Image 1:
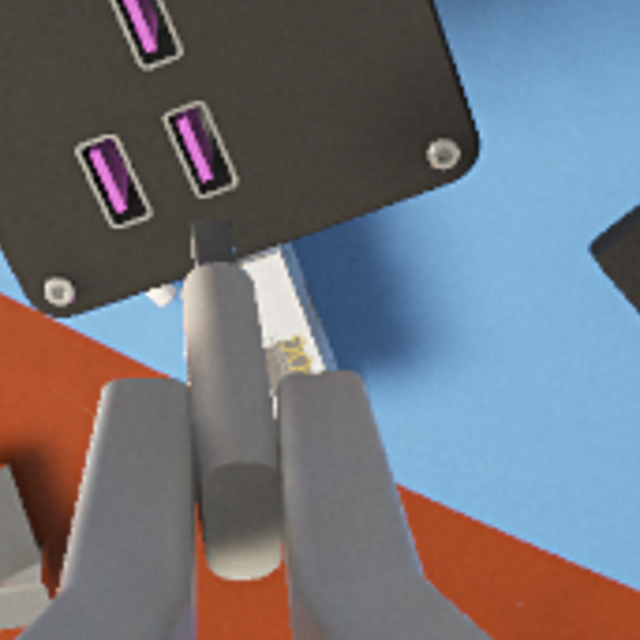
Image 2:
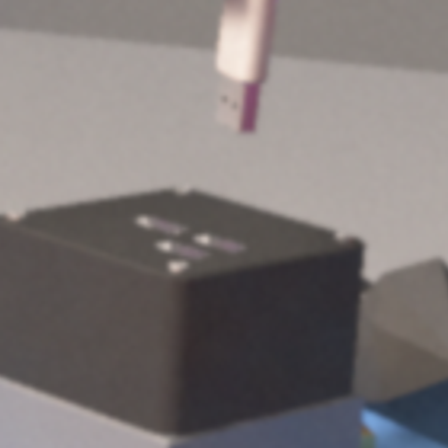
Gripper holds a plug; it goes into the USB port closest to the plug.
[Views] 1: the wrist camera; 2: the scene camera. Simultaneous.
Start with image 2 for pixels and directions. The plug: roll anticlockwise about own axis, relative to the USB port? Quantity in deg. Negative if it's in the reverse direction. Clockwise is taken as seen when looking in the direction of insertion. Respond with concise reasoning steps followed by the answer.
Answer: Across its tip, its midline runs from (226, 126) to (244, 126)
Matched to the USB port, that would run from (228, 127) to (242, 125)
So it's rolled about 19° clockwise
Answer: -19
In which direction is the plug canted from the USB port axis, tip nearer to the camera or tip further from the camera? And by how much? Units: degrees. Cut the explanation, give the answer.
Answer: further, 2°
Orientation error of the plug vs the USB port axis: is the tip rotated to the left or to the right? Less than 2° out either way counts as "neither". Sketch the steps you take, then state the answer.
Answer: Tip at (235, 126)
20 mm back along its center line: (246, 41)
If it were straight, that would be at (241, 40)
The difference has a component of 4.7 px to the right
At about 4.36 px/mm, that's 4.7 / 4.36 = 1.1 mm
Its tail end leans asin(1.1 / 20) = 3° that way, so its tip points to the left
Answer: left
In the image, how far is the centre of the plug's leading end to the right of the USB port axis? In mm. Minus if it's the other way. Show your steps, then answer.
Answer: Tip at (235, 126), USB port at (219, 243)
Gap along the axis ≈ 28.2 mm
Pushed straight in, it lands at (227, 245)
Its miss has a component of 7.2 px to the right
Scale that way ≈ 4.24 px/mm
Offset = 7.2 / 4.24 = 1.7 mm
Answer: 1.7
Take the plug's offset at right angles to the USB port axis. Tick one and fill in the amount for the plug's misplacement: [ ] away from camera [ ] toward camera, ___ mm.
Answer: Toward camera, 1.1 mm
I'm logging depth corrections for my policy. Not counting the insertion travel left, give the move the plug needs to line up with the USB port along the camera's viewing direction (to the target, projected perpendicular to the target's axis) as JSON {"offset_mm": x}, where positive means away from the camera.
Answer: {"offset_mm": 1.1}
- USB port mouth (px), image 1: (201, 150)
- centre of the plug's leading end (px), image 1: (213, 264)
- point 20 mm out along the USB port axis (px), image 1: (203, 218)
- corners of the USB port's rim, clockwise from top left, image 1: (166, 116), (201, 104), (235, 183), (200, 195)
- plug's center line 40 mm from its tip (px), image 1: (239, 489)
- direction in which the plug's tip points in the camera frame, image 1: [-0.10, -0.43, 0.90]
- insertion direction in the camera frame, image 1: [-0.06, -0.39, 0.92]
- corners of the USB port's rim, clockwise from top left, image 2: (193, 238), (208, 236), (246, 247), (231, 250)
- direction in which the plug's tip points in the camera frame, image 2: [-0.14, 0.91, 0.38]
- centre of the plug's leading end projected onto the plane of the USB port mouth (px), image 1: (208, 162)
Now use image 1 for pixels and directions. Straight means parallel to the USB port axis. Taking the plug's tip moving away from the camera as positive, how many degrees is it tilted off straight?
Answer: -3°
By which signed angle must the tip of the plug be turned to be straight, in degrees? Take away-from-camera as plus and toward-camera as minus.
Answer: +3°
